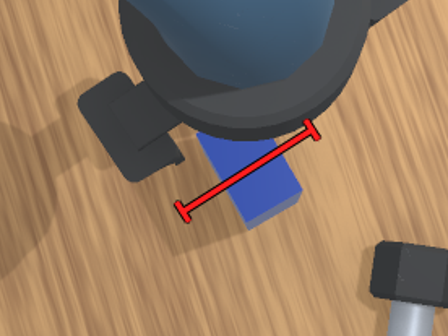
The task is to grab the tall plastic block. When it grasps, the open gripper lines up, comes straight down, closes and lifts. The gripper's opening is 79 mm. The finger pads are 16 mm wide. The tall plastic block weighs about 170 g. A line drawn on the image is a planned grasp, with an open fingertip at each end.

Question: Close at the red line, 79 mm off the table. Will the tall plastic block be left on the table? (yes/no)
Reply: no
